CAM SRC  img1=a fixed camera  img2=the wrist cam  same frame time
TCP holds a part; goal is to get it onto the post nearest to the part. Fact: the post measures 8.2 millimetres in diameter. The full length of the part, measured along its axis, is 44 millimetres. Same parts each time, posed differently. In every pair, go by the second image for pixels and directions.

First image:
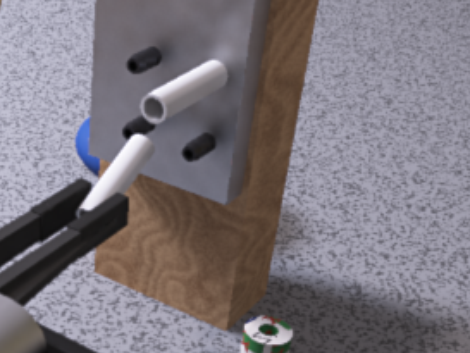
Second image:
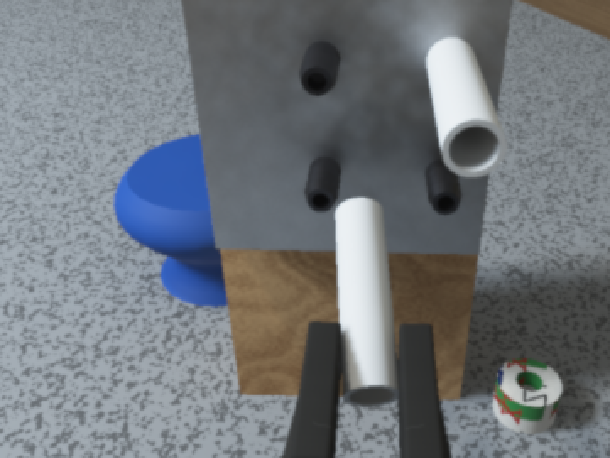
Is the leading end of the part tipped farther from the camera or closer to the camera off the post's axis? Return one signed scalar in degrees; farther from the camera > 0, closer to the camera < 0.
-20
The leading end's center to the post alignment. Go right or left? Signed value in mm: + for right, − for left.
-9.2
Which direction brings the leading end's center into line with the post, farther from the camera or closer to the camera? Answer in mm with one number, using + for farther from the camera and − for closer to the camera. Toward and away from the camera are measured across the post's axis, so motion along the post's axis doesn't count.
-0.4
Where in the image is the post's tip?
(320, 200)
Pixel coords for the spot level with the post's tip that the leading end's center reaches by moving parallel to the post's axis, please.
(359, 206)

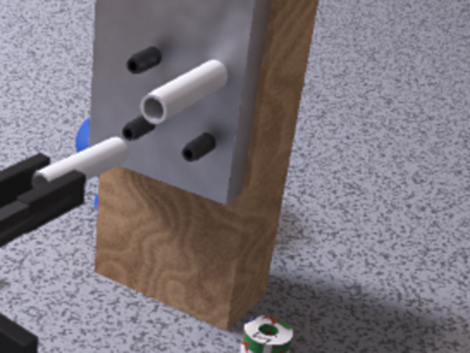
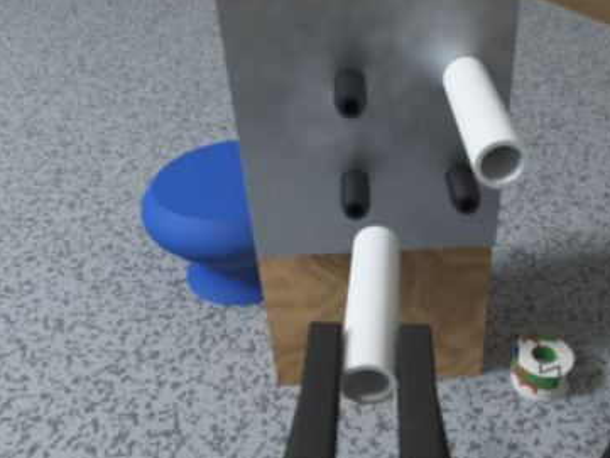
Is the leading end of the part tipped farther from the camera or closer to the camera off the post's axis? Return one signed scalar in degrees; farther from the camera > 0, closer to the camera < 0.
1
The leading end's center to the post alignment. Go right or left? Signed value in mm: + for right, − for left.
-4.7
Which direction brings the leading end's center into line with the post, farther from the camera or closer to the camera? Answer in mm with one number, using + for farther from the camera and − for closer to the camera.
-1.2
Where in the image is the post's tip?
(356, 210)
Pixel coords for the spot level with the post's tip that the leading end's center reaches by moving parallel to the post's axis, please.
(374, 213)
